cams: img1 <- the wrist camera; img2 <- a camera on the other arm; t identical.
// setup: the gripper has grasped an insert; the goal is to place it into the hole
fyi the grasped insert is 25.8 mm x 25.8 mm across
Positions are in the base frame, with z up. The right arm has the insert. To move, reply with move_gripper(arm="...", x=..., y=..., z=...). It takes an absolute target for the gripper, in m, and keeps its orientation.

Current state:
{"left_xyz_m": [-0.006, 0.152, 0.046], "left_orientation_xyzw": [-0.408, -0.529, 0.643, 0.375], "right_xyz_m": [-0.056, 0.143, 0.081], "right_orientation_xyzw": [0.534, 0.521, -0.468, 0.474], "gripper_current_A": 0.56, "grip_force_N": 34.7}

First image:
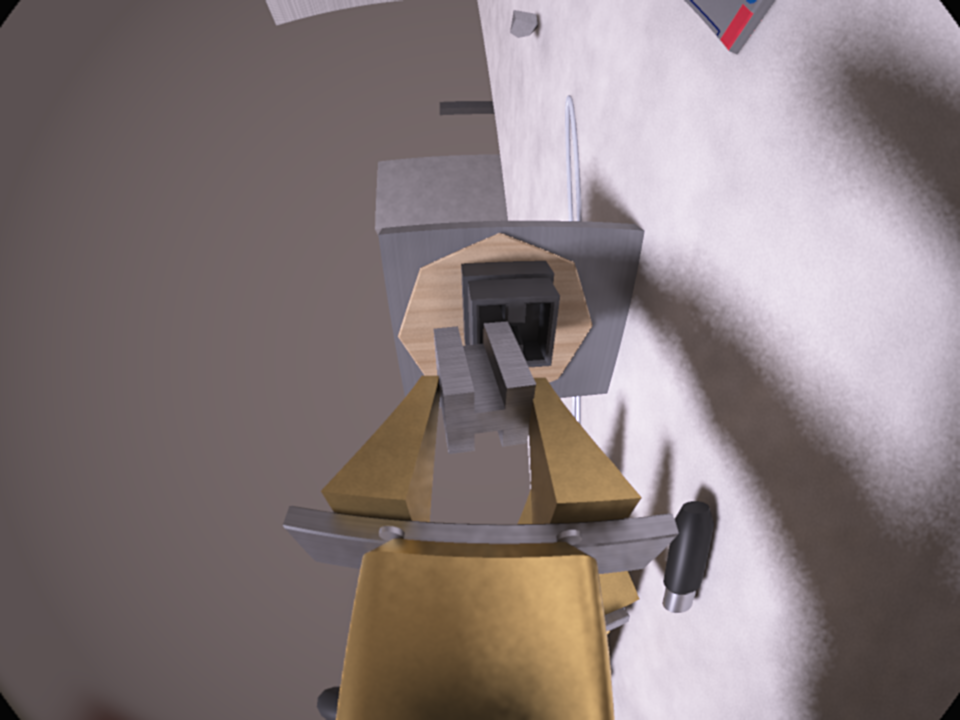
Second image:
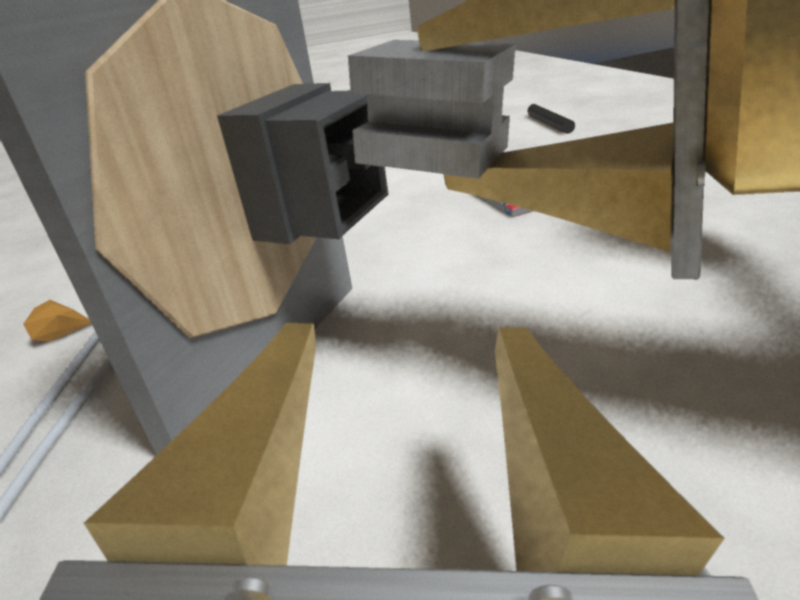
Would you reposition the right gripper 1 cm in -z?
move_gripper(arm="right", x=-0.056, y=0.143, z=0.071)
